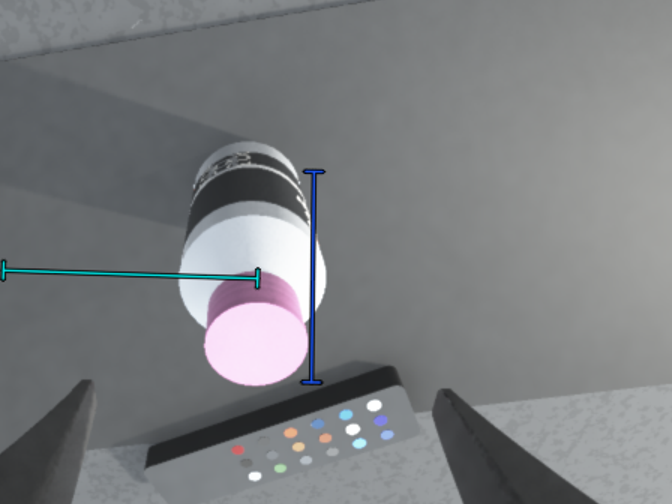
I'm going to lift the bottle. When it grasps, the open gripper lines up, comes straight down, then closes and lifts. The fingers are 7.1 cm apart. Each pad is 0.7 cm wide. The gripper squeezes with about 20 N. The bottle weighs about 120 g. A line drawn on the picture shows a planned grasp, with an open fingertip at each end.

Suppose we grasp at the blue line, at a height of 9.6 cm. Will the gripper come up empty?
Yes
